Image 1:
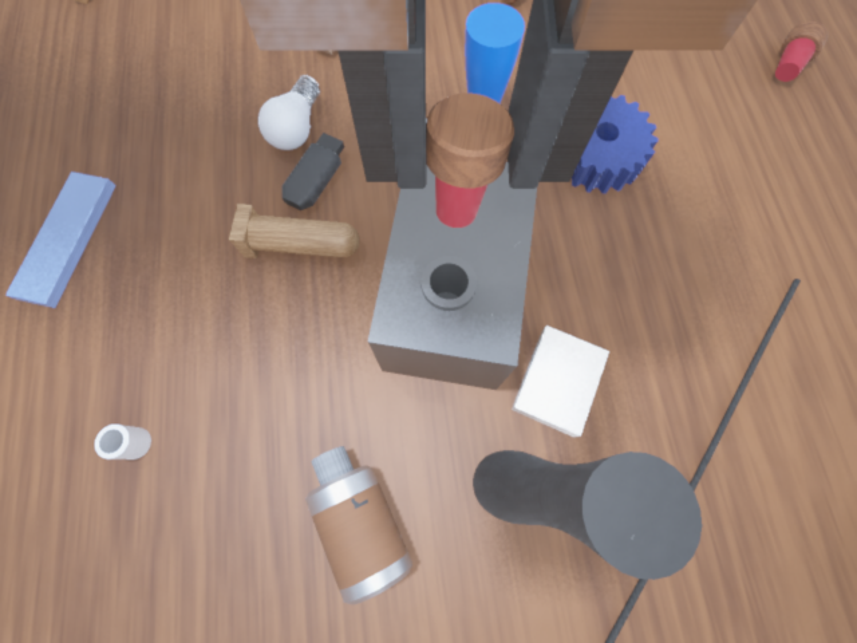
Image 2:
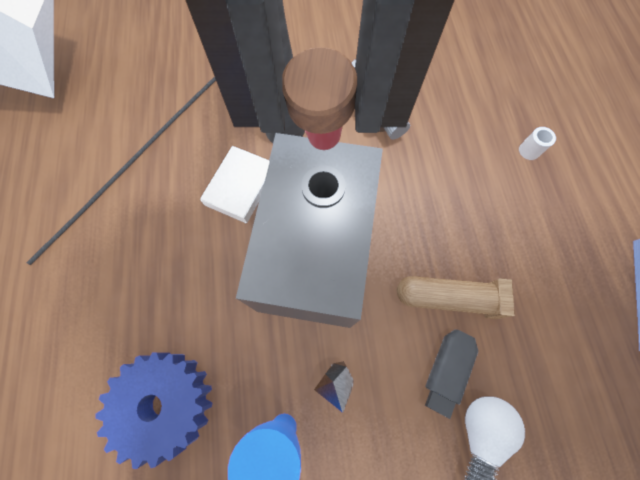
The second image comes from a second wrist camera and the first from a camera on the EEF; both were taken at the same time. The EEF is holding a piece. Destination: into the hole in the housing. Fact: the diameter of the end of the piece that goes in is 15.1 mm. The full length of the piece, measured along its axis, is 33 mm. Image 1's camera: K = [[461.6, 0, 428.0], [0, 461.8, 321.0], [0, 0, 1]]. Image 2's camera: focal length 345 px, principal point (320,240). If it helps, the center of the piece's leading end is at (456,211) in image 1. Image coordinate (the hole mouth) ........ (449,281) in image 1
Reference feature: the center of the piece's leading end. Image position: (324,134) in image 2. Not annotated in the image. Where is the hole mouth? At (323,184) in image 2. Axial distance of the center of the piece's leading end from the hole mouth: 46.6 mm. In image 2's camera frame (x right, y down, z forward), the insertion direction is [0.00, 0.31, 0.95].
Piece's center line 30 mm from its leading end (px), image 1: (469,131)
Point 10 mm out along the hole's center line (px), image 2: (323,175)
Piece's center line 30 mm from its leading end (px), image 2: (319,85)
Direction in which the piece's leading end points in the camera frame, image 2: [0.06, 0.17, 0.98]
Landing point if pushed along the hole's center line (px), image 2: (323,190)
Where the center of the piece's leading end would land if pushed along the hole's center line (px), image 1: (449,273)

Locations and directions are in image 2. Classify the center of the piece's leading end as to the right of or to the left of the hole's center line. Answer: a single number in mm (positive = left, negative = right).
0.1

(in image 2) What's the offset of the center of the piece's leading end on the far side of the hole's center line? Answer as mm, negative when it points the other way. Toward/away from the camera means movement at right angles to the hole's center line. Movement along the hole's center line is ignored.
-3.3

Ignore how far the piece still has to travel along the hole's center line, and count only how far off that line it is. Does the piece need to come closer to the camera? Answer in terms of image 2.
No.

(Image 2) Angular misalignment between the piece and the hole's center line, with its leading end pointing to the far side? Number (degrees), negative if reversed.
9

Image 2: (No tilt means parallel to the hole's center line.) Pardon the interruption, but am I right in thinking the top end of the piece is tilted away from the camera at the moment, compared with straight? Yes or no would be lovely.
No

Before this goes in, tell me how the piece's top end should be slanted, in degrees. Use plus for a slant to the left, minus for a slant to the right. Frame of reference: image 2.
-3°

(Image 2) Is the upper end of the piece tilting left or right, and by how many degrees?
Left, 3 degrees
